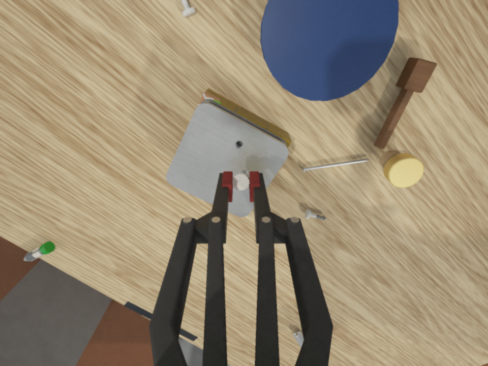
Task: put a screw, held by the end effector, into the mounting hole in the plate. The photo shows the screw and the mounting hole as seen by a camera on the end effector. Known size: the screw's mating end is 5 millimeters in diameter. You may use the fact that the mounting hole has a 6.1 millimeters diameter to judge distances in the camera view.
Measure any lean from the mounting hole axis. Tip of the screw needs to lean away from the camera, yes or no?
No
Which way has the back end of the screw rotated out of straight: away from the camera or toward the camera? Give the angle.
Toward the camera, 10°
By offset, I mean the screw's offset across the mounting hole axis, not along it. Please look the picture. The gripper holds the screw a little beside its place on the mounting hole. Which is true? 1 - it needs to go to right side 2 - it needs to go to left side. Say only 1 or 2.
2
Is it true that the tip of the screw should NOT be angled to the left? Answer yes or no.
no
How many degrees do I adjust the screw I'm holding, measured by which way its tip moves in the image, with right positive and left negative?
-5°
